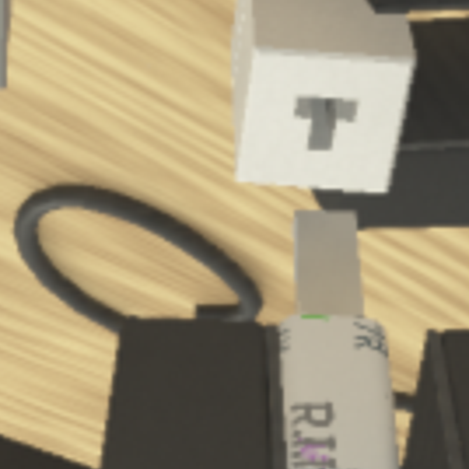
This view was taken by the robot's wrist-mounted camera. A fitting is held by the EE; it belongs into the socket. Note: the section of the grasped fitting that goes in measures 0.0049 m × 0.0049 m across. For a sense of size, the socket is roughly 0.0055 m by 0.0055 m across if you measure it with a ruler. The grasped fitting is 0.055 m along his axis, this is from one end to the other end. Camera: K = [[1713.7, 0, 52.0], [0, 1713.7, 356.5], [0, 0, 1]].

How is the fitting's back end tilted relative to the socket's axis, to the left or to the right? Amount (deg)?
Left, 1°
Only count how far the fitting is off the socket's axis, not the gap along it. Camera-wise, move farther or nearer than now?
Farther
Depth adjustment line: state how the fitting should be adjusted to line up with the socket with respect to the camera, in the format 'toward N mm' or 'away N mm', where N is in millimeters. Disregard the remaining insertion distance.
away 0.9 mm
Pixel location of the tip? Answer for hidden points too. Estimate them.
[321, 234]
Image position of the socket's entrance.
[323, 124]
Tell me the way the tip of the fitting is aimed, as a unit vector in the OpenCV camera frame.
[0.09, -0.63, 0.78]
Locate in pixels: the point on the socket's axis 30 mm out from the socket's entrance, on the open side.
[346, 332]
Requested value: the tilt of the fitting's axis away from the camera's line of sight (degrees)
35°
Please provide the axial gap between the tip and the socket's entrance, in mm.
18.1 mm
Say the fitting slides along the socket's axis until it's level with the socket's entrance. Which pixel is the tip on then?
[309, 117]
